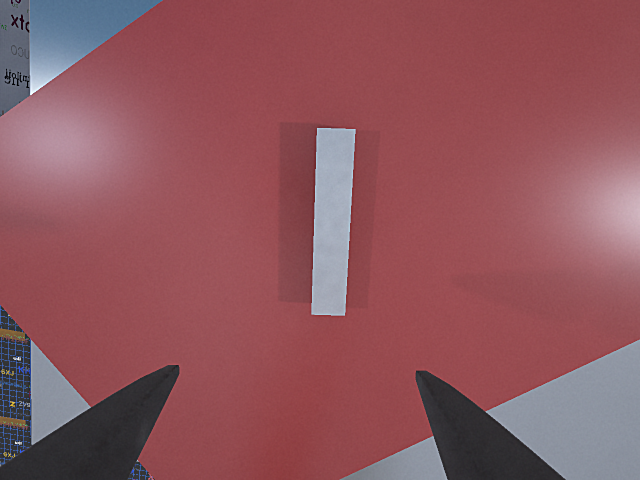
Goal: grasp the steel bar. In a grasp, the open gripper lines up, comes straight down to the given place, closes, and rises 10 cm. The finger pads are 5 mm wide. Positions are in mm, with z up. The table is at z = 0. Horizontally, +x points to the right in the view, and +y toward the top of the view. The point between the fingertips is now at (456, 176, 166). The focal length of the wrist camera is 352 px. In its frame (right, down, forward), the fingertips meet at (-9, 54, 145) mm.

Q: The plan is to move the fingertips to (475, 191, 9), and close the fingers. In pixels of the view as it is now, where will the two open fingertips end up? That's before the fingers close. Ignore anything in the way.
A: (273, 239) and (389, 242)

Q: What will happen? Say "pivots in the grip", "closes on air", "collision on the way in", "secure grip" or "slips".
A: secure grip

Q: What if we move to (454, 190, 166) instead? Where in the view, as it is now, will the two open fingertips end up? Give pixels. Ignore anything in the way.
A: (170, 340) and (411, 346)

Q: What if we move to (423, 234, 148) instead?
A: (104, 221) and (335, 227)

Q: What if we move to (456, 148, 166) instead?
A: (186, 427) and (411, 432)

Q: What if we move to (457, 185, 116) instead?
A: (214, 299) and (393, 303)

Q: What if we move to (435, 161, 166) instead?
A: (133, 401) and (363, 406)

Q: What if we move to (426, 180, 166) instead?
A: (104, 361) and (342, 367)

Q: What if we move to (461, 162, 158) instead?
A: (201, 385) and (419, 389)
